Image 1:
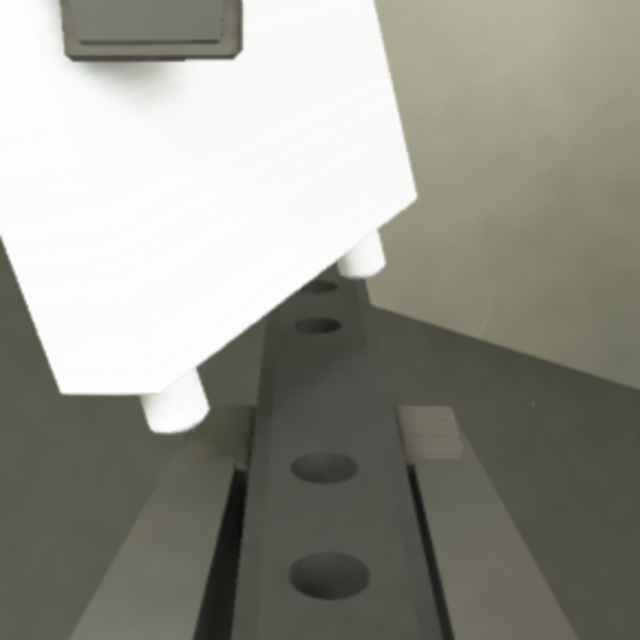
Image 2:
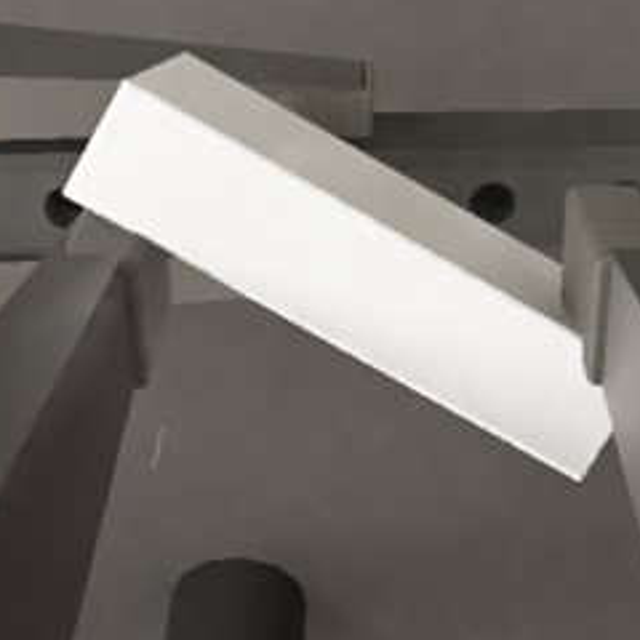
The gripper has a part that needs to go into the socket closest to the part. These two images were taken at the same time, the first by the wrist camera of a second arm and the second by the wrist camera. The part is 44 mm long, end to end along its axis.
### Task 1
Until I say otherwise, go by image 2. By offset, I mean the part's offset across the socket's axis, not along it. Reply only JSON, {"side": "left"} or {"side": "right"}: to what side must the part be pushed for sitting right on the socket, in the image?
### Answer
{"side": "left"}
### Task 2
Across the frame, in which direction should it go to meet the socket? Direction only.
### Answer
left
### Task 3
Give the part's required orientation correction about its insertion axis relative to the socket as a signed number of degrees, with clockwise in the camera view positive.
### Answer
-31°
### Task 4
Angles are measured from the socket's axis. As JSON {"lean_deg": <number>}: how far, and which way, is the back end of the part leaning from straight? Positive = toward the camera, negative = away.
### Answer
{"lean_deg": 15}
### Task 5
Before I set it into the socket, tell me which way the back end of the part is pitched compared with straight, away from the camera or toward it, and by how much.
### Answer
Toward the camera by 15°
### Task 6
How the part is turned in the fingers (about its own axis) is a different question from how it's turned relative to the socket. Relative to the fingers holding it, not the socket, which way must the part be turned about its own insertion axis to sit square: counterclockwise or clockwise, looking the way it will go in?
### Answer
Counterclockwise
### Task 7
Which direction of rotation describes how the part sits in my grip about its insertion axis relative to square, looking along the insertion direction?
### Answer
Clockwise
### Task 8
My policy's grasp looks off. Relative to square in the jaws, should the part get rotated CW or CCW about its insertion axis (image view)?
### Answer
CCW
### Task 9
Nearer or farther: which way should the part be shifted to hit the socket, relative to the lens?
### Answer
Farther
